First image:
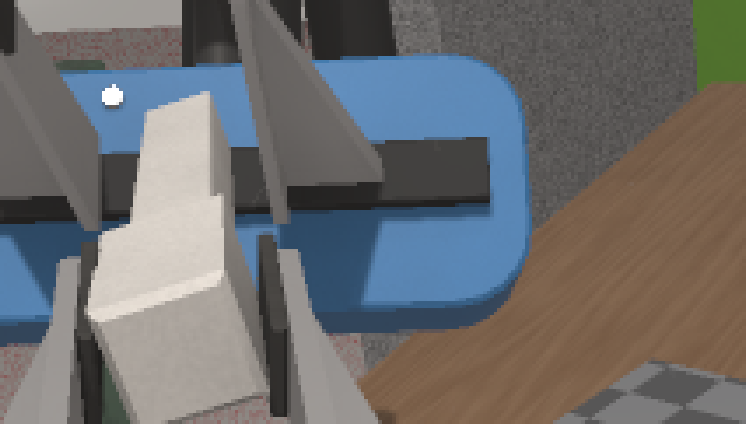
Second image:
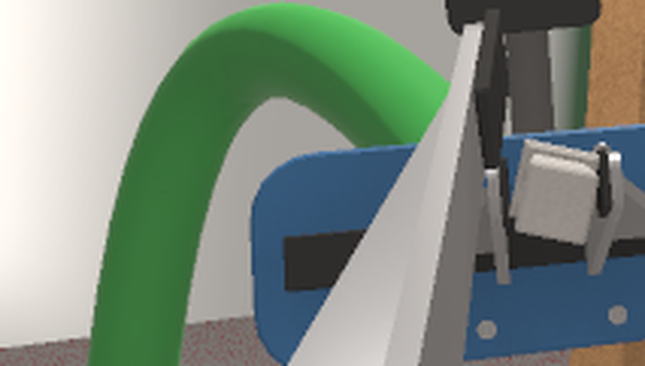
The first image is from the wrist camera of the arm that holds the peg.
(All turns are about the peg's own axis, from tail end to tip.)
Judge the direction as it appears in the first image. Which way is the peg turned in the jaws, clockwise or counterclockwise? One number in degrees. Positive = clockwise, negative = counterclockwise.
-17
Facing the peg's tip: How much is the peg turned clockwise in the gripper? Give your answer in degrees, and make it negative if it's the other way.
17
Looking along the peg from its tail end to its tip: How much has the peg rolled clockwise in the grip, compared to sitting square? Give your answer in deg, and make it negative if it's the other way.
-17
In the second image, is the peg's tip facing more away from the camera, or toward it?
Toward
